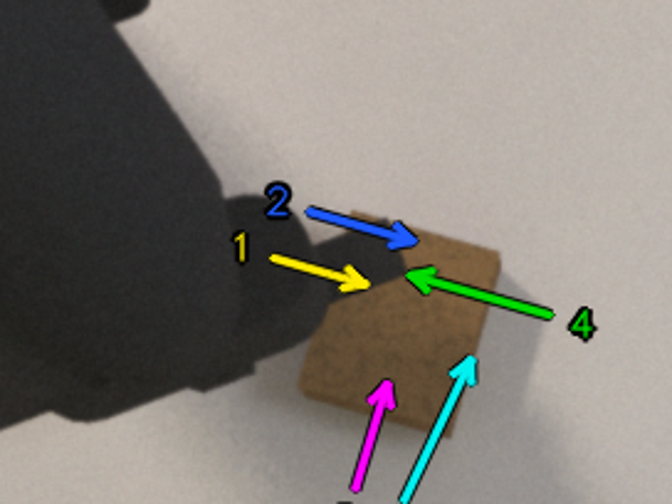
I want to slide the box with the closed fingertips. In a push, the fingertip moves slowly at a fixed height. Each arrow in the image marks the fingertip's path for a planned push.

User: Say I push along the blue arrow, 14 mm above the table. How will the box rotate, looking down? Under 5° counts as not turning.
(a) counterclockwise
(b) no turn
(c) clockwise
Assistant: c
